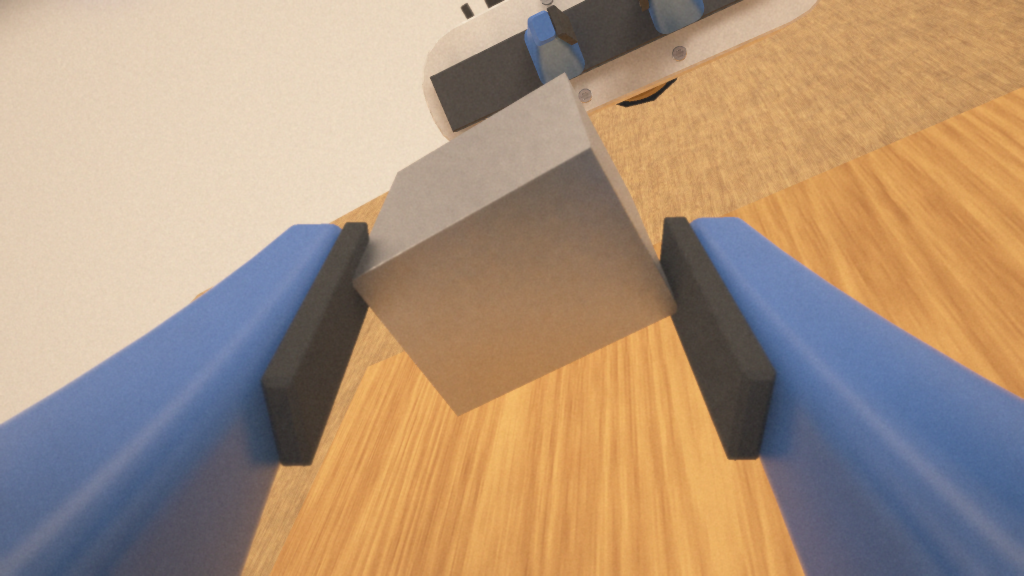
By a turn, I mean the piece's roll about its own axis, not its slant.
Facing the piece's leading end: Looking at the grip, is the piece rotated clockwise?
Yes

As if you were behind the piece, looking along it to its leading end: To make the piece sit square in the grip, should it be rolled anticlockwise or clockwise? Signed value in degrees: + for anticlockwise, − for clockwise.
-30

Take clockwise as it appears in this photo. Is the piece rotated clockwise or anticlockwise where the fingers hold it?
Anticlockwise

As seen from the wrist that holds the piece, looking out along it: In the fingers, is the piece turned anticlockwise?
Yes
